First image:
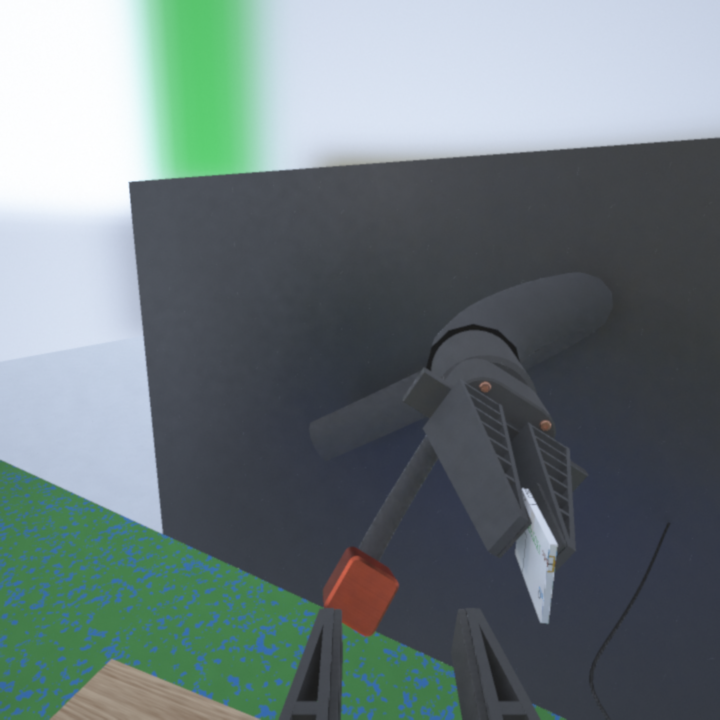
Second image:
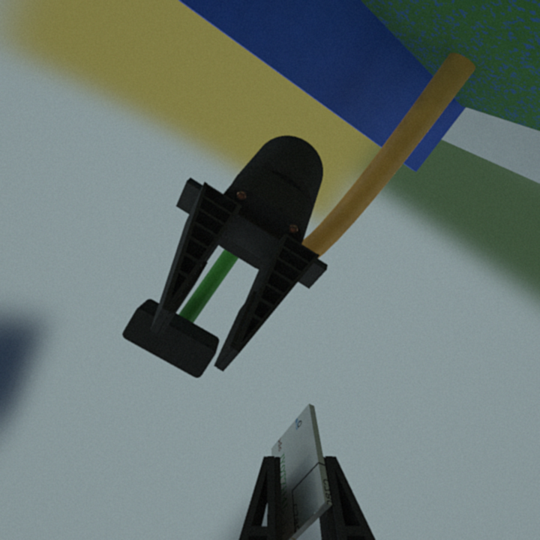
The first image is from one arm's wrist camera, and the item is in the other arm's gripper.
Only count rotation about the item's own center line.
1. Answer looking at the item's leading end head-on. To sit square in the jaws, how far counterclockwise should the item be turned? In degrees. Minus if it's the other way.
-31
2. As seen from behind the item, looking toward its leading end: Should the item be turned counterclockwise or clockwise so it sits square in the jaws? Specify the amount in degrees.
Counterclockwise, 31 degrees
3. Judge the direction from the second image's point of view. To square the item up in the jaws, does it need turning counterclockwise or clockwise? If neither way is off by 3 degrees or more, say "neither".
Counterclockwise
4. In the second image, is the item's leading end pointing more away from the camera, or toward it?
Away
